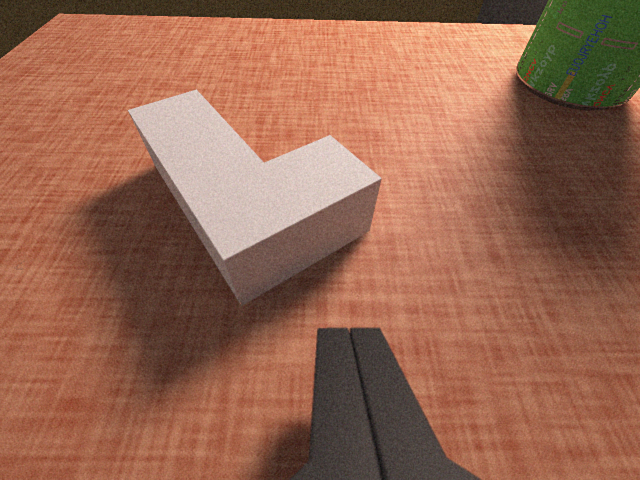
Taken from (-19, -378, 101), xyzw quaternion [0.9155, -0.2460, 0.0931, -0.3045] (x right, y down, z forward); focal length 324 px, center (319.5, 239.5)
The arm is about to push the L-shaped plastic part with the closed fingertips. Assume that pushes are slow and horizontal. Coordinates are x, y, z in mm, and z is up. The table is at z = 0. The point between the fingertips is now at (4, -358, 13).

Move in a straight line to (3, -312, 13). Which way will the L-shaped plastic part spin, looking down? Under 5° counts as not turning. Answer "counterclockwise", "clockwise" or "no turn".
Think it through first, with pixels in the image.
The push goes from (348, 351) to (272, 236).
In the image, it goes mostly up.
The center of mass is at (241, 188).
The push's line passes through the center of mass.
Pushing up, through the center of mass, slides it with almost no turn.
Answer: no turn
